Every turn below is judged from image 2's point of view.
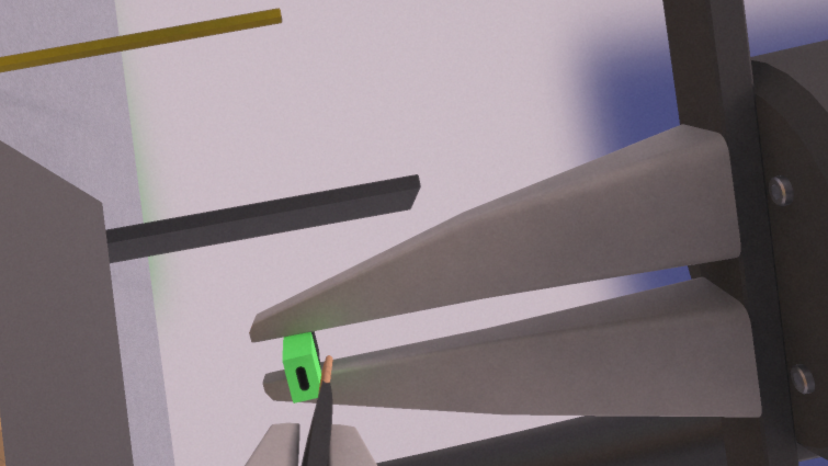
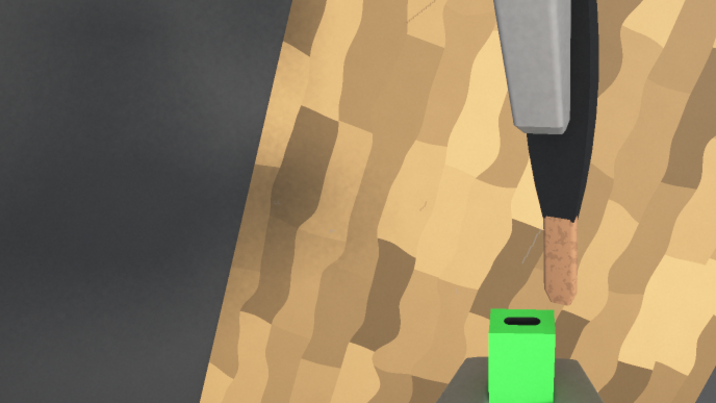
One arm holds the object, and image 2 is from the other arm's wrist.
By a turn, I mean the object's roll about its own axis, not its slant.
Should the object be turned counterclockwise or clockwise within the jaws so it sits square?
counterclockwise
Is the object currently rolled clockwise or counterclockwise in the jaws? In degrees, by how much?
clockwise, 12 deg
